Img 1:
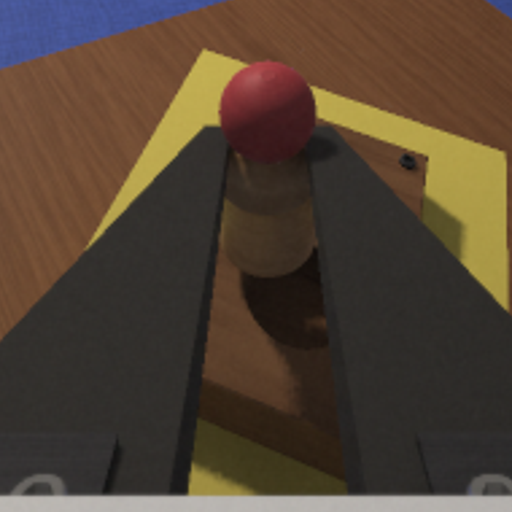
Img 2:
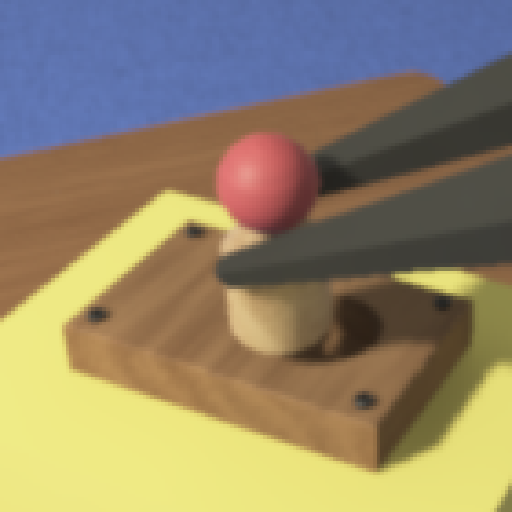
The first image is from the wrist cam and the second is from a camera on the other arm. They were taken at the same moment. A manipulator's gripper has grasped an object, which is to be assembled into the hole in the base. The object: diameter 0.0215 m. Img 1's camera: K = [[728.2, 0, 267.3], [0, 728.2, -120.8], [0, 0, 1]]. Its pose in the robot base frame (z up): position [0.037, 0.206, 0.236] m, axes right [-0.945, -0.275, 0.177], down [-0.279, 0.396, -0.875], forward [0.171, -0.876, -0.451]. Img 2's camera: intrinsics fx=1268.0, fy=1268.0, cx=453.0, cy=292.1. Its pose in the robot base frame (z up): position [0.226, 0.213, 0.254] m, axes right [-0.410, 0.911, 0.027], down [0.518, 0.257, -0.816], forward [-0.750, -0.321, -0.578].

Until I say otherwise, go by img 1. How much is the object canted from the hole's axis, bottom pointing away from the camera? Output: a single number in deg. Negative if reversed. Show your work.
If it were straight, the object would be seen about 38° from end-on
It's seen about 35° from end-on
Its top leans 38 - 35 = 3° towards the camera, so its bottom points away from the camera
So: +3

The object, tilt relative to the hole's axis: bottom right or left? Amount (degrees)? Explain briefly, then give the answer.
Bottom at x=267, y=232
30 mm back along its center line: x=267, y=136
If it were straight, that would be at x=293, y=135
The difference has a component of 24.4 px left
At about 4.97 px/mm, that's 24.4 / 4.97 = 4.9 mm
Its top leans asin(4.9 / 30) = 9° that way, so its bottom points right
So: 9° right

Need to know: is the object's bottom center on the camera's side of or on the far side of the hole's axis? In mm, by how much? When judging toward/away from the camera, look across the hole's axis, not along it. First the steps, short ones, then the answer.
Img 1: bottom at x=267, y=232, hole at x=299, y=291
Img 2: bottom at x=282, y=317, hole at x=327, y=327
Let g be the gap along the axis, d the offset away from img 1's camera, and s the offset to the right in img 1
s ≈ -10.2 mm
In img 1 it looks 8.1 mm out along the axis: 0.58 g + 0.81 d + 0.04 s = 8.1
In img 2 it looks -9.3 mm across the axis (right is positive): -0.87 d + 0.5 s = -9.3
Solving: g = 7.9 mm, d = 4.8 mm
So: 4.8 mm to the far side

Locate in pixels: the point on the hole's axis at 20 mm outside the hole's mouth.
x=318, y=231

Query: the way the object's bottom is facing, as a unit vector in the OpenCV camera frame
[0.00, 0.88, 0.48]

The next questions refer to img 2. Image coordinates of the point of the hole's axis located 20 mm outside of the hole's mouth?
x=324, y=251

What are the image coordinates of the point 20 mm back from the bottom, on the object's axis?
x=275, y=248

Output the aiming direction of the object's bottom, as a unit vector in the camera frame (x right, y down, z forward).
[-0.03, 0.70, 0.71]

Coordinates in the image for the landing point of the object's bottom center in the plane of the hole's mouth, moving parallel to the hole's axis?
x=284, y=347

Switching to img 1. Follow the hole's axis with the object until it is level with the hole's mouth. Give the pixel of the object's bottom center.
x=261, y=255

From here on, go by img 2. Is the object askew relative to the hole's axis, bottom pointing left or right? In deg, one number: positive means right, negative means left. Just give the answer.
+1
